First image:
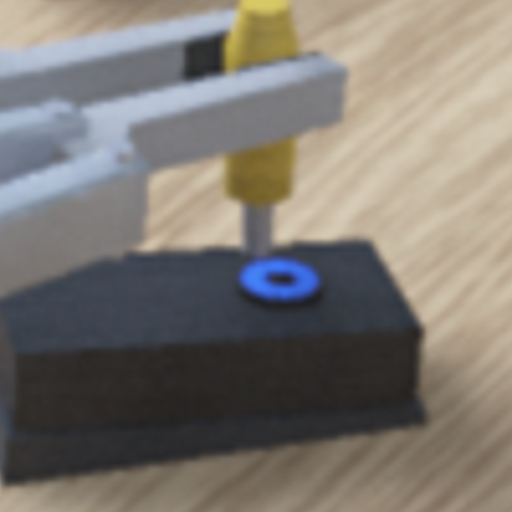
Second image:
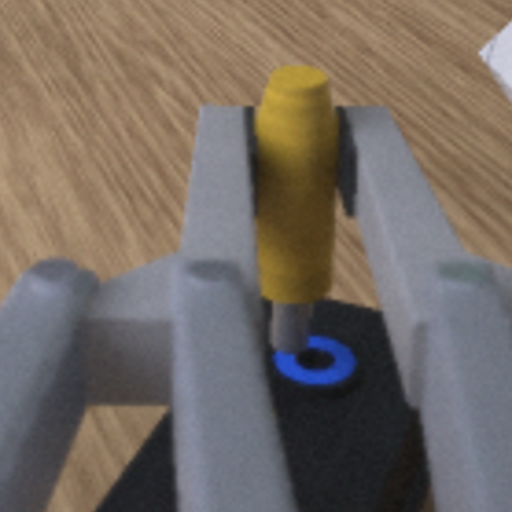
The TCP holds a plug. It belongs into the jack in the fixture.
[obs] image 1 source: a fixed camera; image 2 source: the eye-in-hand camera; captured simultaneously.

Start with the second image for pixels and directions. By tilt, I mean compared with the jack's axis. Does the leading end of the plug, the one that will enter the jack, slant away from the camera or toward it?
away
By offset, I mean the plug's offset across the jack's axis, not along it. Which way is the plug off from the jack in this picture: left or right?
left
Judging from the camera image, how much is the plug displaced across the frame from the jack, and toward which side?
3.7 mm toward the left
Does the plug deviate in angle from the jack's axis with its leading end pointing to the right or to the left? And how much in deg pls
left, 0.1°
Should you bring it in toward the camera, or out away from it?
Out away from it
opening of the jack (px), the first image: [280, 279]
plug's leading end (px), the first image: [256, 251]
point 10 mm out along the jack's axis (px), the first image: [284, 222]
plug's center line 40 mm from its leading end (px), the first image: [264, 18]
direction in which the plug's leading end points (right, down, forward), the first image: [-0.02, 0.81, 0.59]
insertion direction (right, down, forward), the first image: [-0.06, 0.82, 0.56]
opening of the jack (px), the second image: [314, 359]
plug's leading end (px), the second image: [290, 346]
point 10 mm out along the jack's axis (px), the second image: [317, 300]
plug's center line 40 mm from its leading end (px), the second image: [298, 94]
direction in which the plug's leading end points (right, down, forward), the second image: [-0.01, 0.95, 0.31]
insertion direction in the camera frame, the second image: [-0.01, 0.96, 0.27]
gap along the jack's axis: 3.6 mm
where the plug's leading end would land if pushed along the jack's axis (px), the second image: [289, 368]
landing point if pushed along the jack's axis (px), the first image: [255, 272]
